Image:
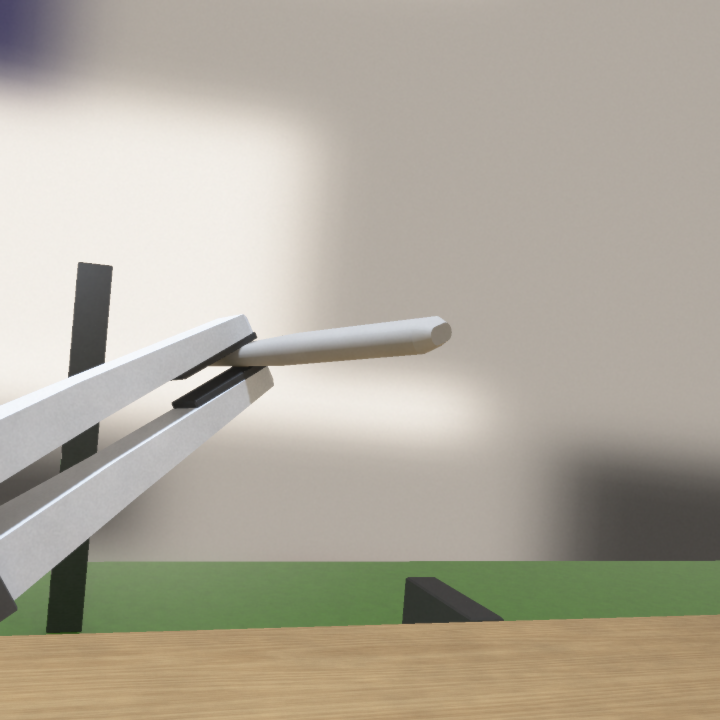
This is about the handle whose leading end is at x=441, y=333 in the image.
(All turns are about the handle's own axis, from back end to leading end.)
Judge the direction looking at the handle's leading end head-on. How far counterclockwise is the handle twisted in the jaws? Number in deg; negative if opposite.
-8

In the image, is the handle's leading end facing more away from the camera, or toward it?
Toward

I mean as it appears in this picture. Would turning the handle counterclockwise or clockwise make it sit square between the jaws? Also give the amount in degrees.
Counterclockwise, 8°

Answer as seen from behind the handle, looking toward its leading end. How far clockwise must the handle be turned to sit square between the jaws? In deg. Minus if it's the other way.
8

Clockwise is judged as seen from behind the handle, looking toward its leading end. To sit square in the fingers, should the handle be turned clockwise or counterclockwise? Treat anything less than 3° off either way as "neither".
Clockwise
